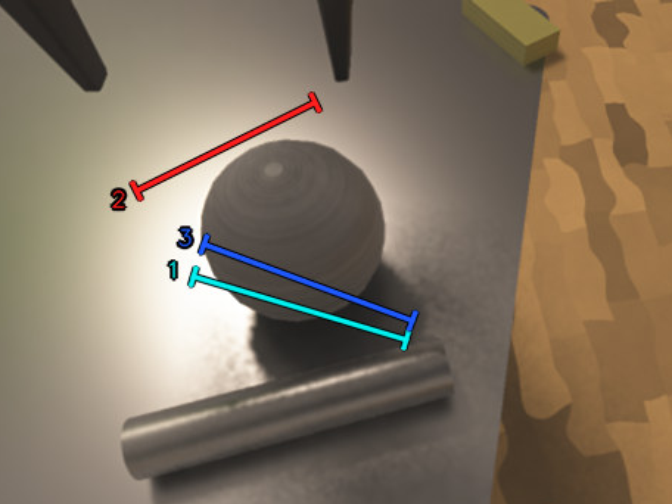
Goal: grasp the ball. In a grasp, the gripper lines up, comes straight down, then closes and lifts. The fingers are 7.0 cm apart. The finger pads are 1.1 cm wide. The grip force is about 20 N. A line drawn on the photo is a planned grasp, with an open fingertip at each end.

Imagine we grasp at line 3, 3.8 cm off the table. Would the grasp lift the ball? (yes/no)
no
